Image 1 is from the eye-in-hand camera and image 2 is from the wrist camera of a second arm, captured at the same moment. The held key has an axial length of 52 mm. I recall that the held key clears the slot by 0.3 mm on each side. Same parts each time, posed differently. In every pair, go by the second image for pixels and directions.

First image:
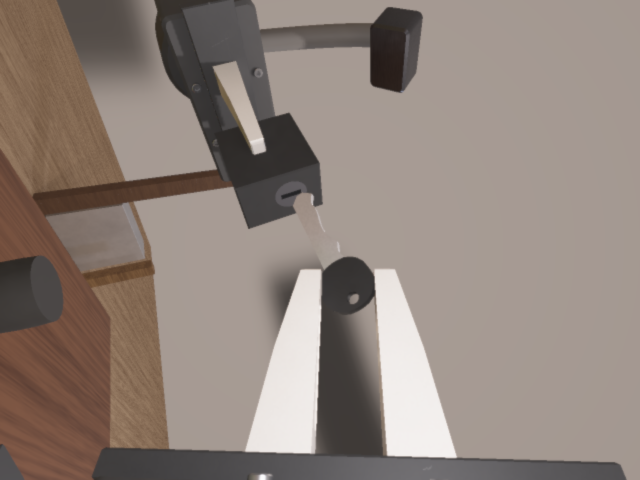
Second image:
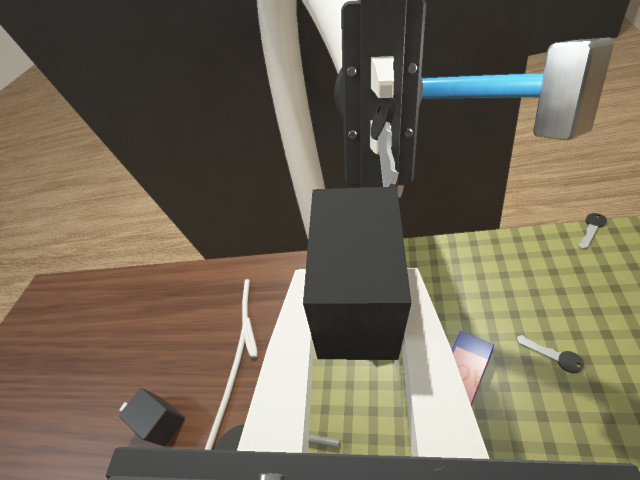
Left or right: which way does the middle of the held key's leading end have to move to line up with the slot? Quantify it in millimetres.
12.6 mm left

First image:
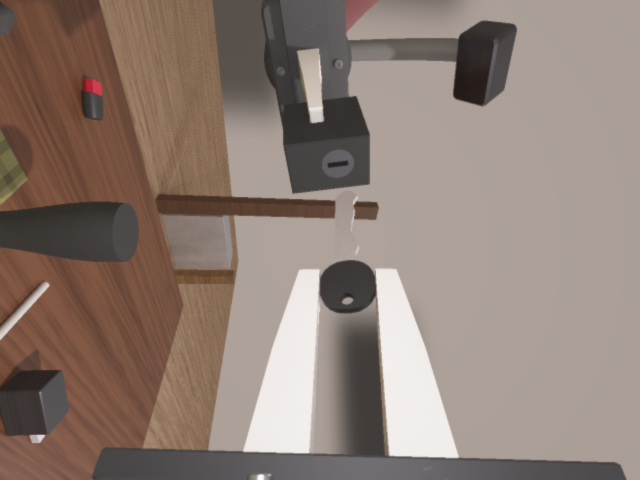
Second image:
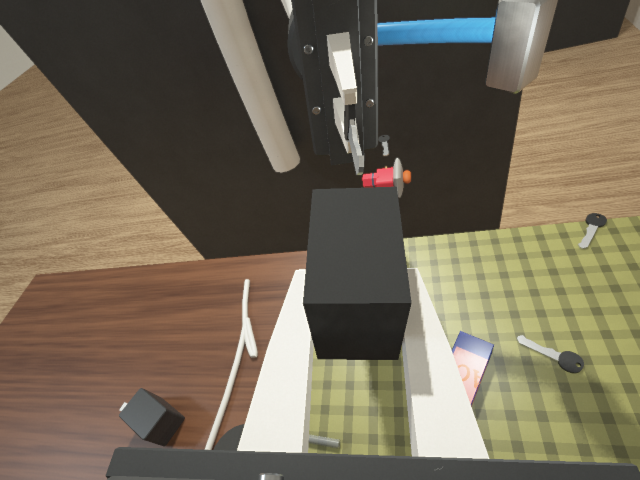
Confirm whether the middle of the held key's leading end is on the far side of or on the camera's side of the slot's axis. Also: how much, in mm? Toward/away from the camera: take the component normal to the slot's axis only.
1.0 mm to the camera's side
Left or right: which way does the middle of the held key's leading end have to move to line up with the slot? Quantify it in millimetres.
1.9 mm left

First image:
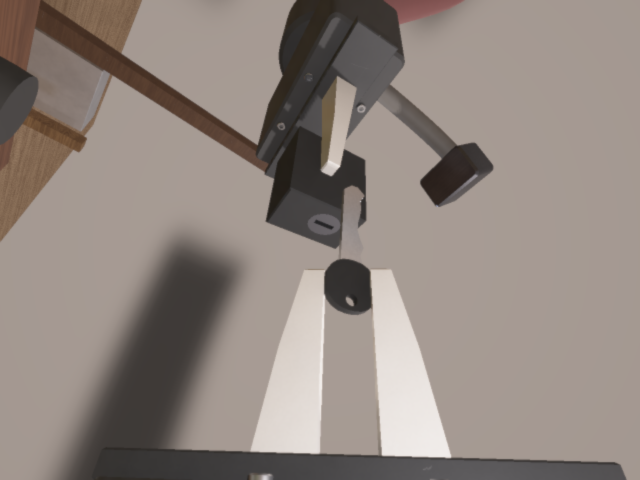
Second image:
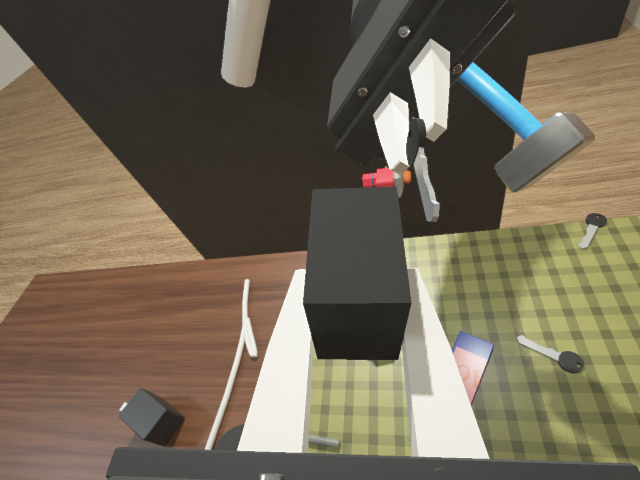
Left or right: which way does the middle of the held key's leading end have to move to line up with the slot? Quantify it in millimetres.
25.5 mm left

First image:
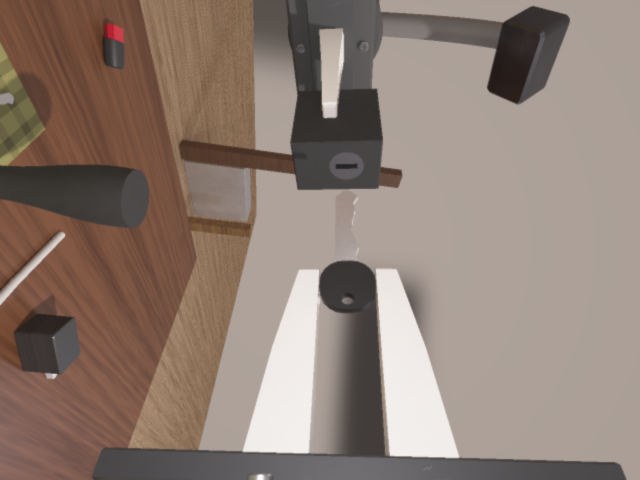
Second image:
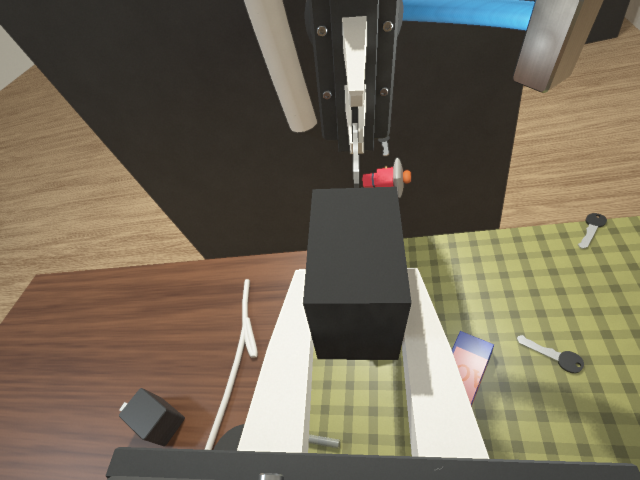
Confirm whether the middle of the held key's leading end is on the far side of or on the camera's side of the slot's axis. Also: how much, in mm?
0.0 mm
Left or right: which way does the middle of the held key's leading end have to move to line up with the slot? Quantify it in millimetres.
0.0 mm

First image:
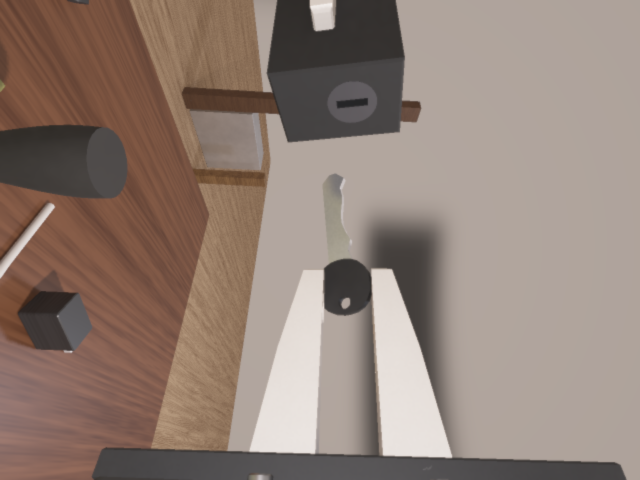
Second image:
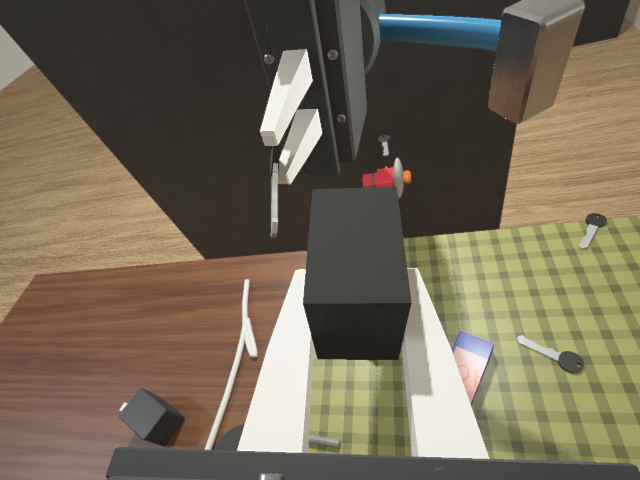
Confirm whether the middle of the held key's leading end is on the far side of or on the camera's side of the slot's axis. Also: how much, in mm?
13.7 mm to the far side
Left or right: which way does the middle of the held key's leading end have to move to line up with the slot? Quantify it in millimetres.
29.0 mm right
